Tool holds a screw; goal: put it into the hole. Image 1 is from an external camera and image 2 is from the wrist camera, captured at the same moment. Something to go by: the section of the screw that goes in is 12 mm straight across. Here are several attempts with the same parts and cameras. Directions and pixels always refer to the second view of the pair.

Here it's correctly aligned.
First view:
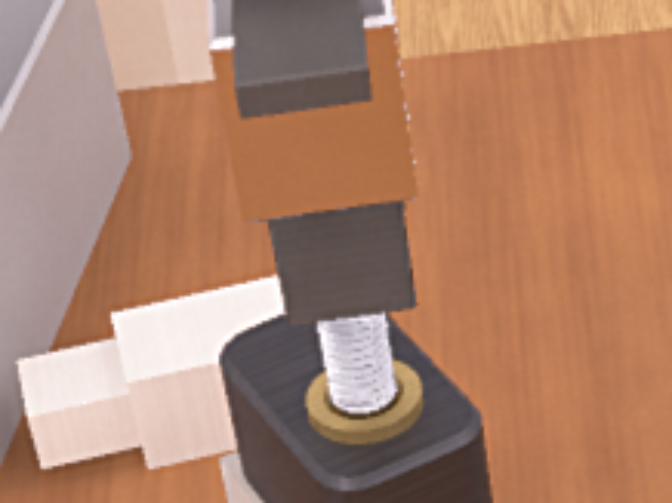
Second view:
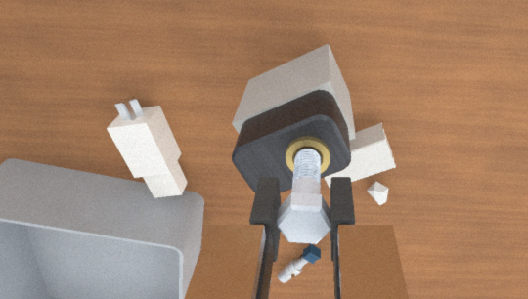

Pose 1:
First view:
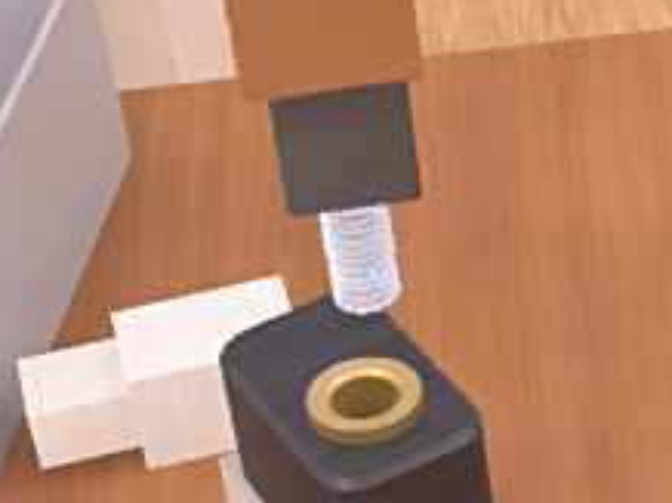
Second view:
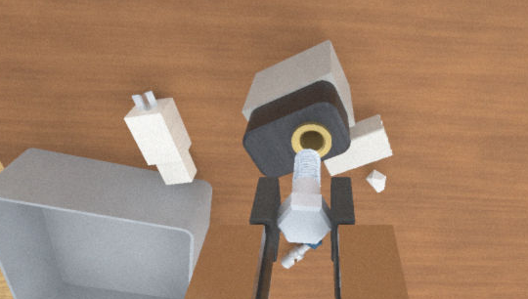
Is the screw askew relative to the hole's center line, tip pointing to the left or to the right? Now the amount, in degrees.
0°

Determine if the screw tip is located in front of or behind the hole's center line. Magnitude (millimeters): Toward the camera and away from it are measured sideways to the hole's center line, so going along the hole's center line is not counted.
In front, 3.3 mm

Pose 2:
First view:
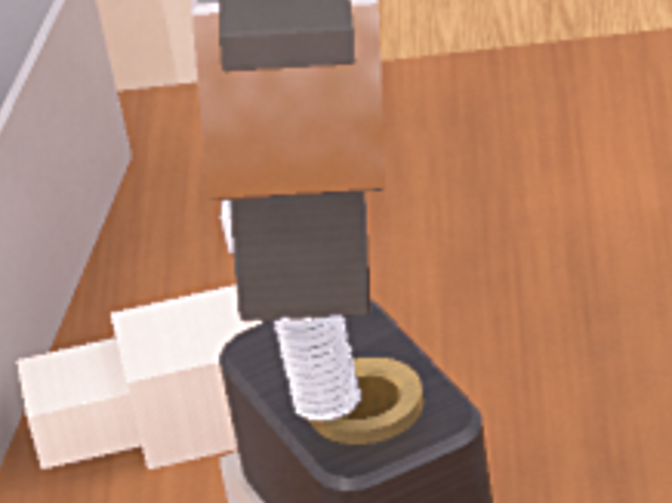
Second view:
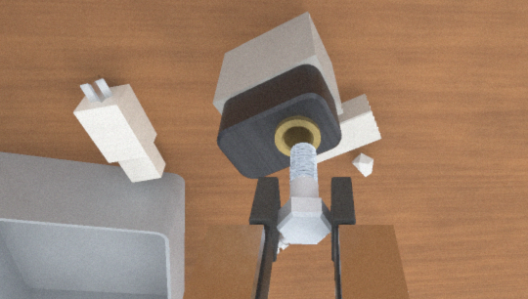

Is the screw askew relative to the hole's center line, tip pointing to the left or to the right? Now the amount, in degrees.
Right, 2°

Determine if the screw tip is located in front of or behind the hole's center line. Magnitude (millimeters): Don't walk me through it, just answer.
Behind, 6.4 mm

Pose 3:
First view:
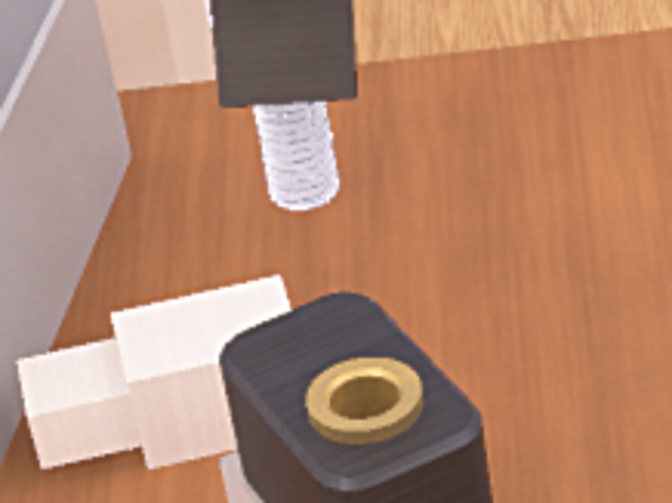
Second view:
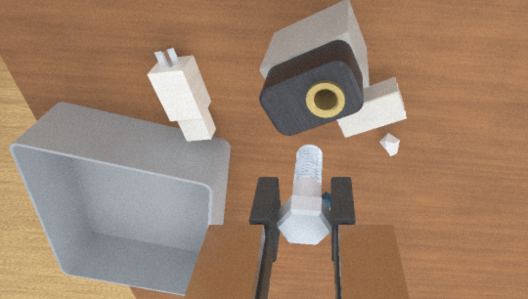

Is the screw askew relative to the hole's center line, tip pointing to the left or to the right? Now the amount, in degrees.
Left, 2°

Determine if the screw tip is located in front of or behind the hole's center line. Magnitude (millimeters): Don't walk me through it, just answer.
Behind, 4.8 mm

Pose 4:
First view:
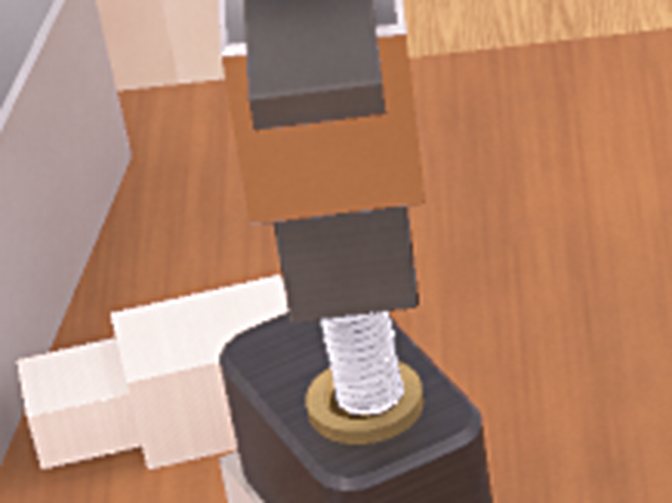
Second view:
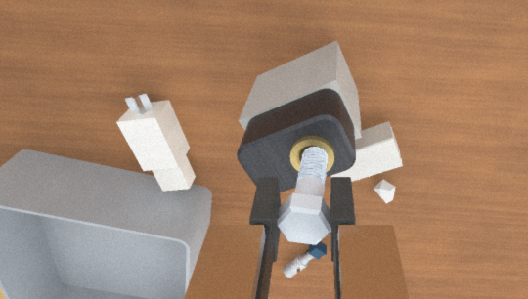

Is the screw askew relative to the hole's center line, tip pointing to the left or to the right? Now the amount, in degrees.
Right, 3°

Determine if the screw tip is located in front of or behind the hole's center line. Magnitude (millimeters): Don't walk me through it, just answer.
In front, 1.3 mm

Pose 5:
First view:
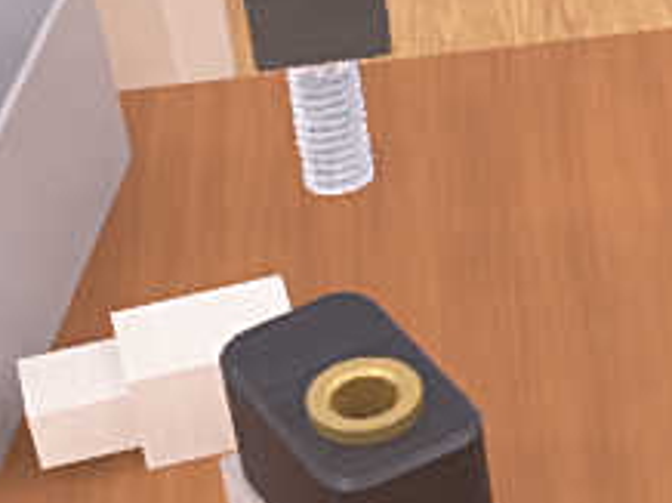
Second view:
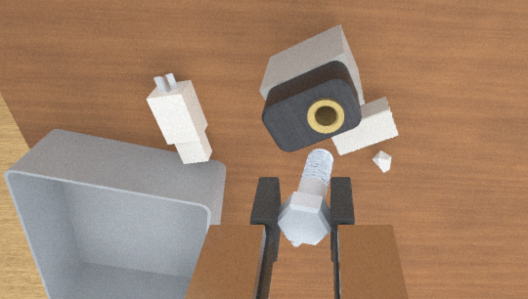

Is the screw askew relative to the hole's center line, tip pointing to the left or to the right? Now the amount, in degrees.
Right, 8°

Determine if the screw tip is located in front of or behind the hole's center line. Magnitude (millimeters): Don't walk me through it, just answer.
In front, 1.8 mm
